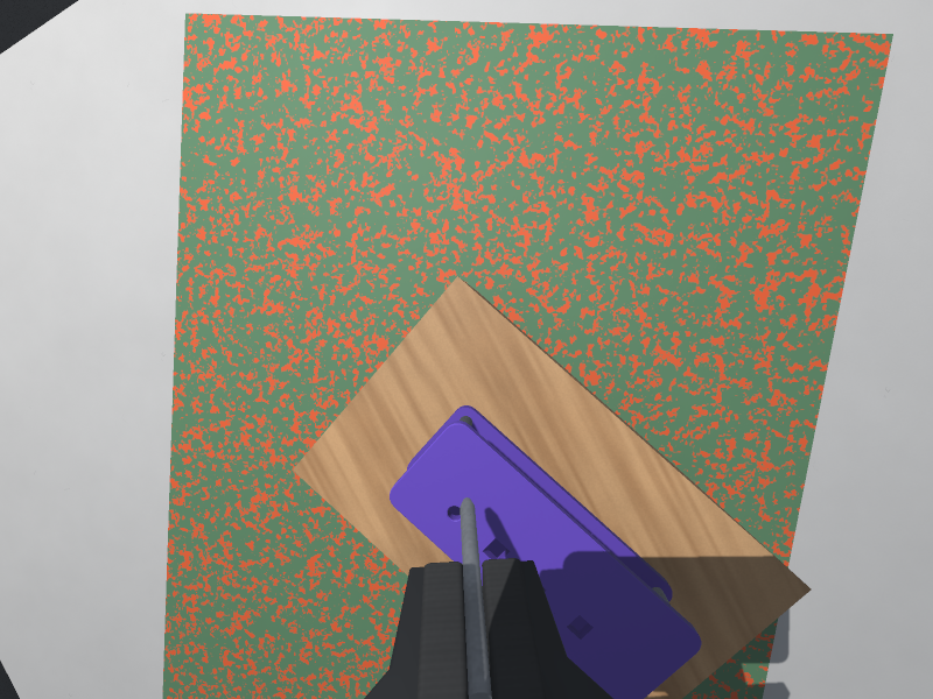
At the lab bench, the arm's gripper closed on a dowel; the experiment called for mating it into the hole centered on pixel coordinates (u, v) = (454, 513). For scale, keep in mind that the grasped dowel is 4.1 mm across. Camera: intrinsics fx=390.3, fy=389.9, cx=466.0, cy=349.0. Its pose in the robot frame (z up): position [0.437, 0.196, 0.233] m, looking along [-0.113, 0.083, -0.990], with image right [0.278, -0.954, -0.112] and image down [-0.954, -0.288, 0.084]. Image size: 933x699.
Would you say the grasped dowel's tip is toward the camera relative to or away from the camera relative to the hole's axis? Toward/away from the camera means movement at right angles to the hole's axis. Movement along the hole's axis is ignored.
Toward
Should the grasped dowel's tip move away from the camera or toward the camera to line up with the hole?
Away
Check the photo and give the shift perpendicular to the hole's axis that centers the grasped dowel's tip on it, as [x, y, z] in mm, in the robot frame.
[-12.6, 2.1, 0.0]
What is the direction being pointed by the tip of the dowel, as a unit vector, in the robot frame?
[0.26, 0.24, -0.93]
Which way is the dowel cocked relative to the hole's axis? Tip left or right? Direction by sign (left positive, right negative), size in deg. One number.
13
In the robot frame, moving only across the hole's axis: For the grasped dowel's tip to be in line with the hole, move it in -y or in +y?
+y
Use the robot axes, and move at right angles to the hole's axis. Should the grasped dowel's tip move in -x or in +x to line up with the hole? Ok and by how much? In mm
13 mm -x
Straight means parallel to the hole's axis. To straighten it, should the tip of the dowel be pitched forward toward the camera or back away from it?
The tip should be pitched back away from the camera.
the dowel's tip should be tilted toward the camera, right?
no
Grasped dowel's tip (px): (467, 500)
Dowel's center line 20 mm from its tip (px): (471, 564)
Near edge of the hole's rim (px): (456, 506)
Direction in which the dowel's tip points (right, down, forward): [-0.05, -0.40, 0.92]
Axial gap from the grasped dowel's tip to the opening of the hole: 14 mm
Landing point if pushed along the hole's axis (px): (471, 480)
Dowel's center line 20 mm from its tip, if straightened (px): (457, 541)
